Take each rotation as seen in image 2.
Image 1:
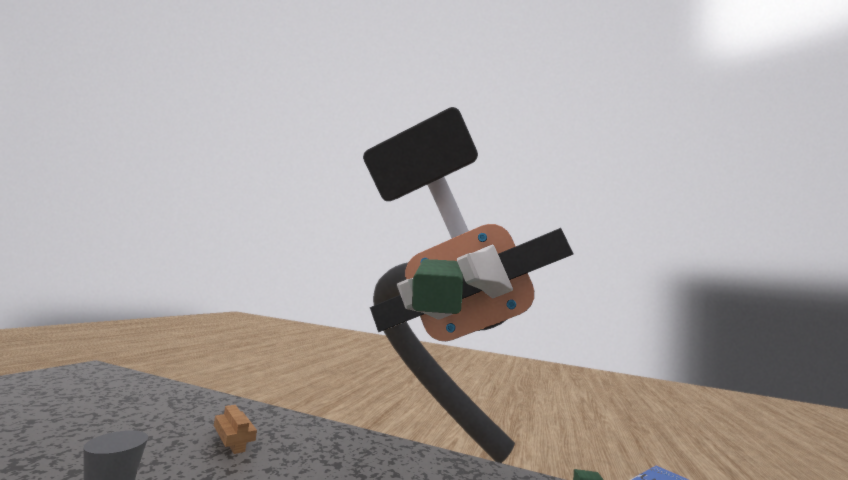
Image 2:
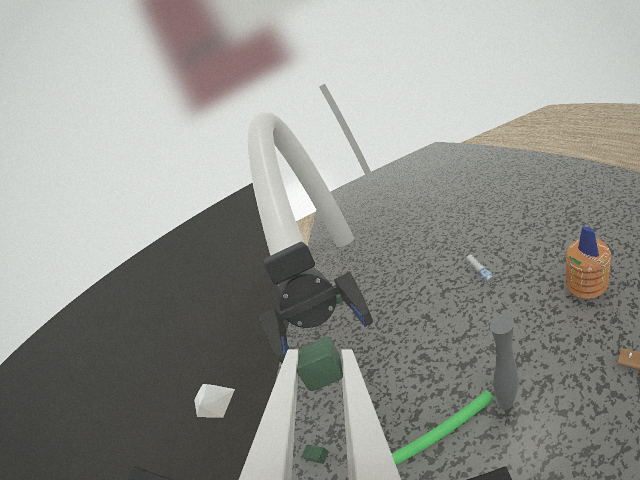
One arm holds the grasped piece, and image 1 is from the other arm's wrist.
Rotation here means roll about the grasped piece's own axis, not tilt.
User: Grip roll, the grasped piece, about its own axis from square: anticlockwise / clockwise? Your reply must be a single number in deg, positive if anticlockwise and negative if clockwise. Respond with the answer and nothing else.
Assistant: 27

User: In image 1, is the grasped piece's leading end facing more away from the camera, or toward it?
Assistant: toward

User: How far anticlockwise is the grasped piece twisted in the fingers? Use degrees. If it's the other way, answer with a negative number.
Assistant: 27

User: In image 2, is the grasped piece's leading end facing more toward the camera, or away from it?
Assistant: away
